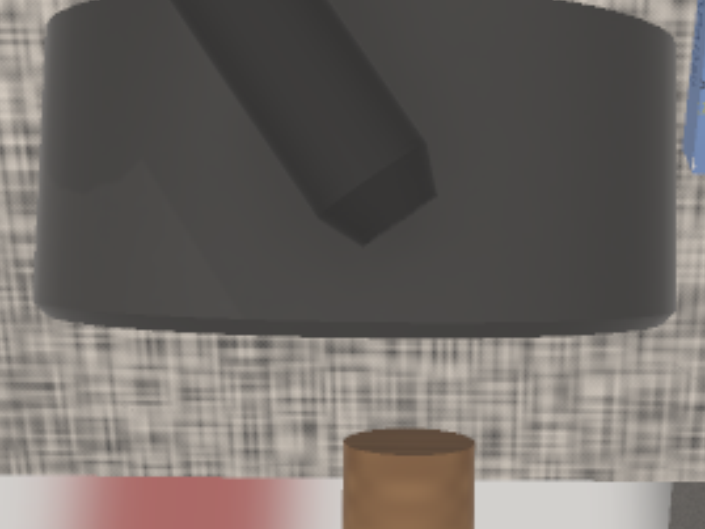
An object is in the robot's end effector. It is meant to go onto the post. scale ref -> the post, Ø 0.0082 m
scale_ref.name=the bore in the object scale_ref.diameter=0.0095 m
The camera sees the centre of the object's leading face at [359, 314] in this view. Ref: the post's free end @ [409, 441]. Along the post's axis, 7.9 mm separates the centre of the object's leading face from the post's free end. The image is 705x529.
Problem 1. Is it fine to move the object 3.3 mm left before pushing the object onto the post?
No. That move goes the wrong way. Tilt the object's back end 2° towards the camera, pivoting on its leading end. Move the object 3.3 mm right. Then slide it straight on.
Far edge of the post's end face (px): [408, 428]
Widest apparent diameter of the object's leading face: 641 px
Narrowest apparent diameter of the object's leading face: 40 px
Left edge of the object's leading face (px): [46, 308]
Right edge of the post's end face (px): [474, 441]
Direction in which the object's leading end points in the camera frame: [-0.02, 1.00, -0.09]
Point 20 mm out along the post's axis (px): [415, 122]
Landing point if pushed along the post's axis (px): [357, 441]
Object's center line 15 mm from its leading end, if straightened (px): [364, 75]
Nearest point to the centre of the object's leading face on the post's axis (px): [411, 314]
